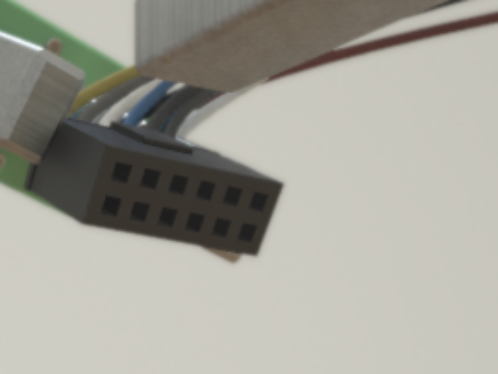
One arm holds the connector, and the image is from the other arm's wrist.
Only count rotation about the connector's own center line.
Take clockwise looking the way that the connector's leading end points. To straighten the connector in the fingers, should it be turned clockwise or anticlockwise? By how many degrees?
Anticlockwise, 13°
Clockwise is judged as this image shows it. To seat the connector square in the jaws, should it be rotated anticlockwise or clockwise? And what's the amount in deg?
Clockwise, 13°
